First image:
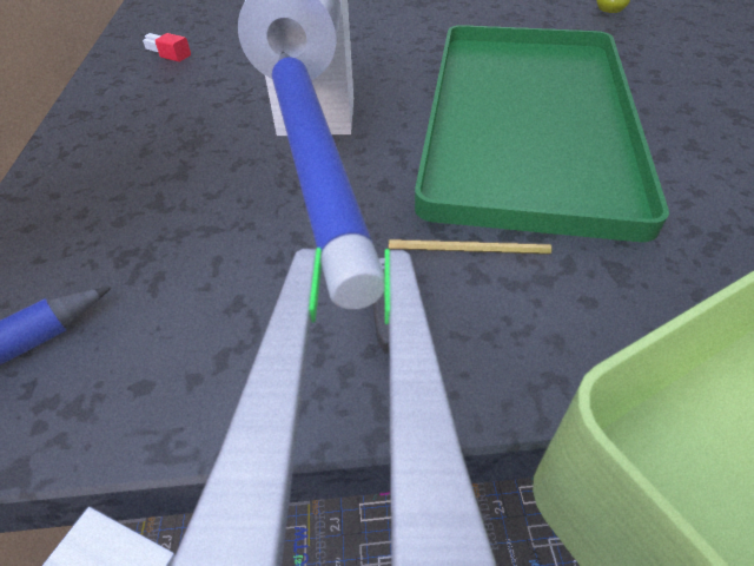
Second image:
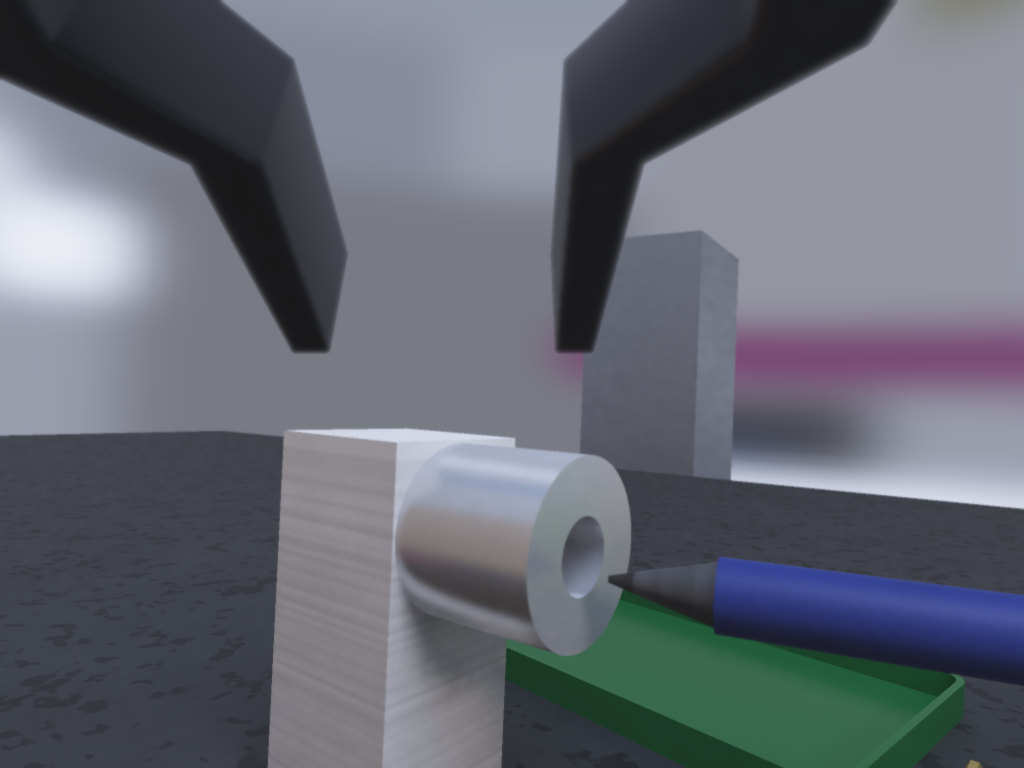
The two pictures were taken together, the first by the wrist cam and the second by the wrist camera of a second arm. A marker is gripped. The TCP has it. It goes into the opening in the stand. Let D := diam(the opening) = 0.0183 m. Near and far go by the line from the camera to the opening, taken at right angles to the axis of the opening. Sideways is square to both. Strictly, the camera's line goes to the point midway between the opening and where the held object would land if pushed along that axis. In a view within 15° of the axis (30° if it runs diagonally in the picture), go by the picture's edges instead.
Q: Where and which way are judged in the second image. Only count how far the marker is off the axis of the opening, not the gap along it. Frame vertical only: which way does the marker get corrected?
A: Toward the top
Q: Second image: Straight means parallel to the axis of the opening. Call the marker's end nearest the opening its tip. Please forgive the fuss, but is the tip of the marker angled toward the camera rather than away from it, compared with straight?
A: Yes
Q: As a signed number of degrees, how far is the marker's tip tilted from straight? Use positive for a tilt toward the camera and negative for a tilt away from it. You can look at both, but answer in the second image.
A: +15°
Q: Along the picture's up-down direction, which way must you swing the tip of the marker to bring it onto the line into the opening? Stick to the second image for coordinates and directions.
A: Upward
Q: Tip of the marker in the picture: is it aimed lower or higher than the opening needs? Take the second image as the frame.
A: lower
